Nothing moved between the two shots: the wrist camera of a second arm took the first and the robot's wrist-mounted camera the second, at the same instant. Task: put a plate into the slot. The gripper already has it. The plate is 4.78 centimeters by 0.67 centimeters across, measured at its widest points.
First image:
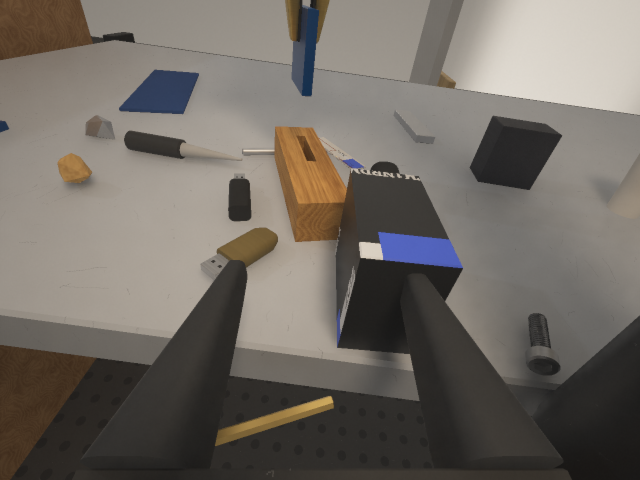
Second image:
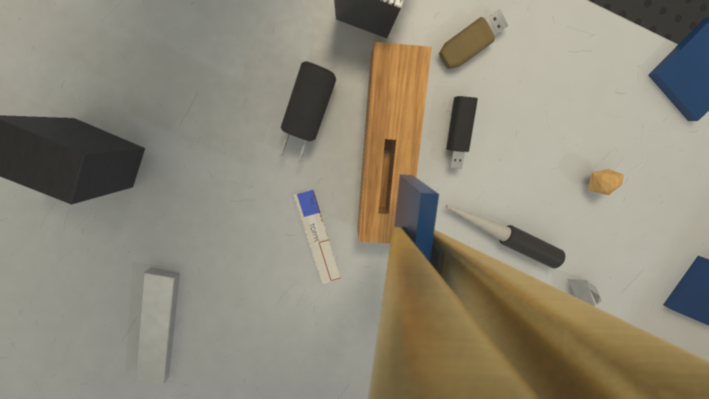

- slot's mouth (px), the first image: [305, 147]
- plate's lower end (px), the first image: [300, 87]
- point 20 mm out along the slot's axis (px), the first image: [307, 121]
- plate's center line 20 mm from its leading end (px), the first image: [302, 56]
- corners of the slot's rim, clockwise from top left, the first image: [296, 135], [304, 135], [316, 161], [306, 161]
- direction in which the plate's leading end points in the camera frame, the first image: [-0.11, 0.78, 0.61]
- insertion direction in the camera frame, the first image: [-0.11, 0.78, 0.61]
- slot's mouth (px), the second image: [386, 177]
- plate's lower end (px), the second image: [401, 219]
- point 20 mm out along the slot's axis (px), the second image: [391, 182]
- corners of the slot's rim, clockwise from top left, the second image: [384, 138], [396, 139], [388, 214], [378, 213]
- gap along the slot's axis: 39.3 mm
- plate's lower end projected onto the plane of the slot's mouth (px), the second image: [390, 202]
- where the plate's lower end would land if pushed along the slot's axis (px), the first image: [297, 139]
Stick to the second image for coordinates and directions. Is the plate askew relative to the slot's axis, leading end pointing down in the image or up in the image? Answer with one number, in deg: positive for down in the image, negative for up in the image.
0
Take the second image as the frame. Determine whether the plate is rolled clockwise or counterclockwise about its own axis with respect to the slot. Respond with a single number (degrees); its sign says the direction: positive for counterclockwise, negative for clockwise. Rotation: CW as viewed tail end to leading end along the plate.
0
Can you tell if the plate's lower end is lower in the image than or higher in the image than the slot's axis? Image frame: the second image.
lower
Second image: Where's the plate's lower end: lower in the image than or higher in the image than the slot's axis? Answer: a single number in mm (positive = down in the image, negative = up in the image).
16.2
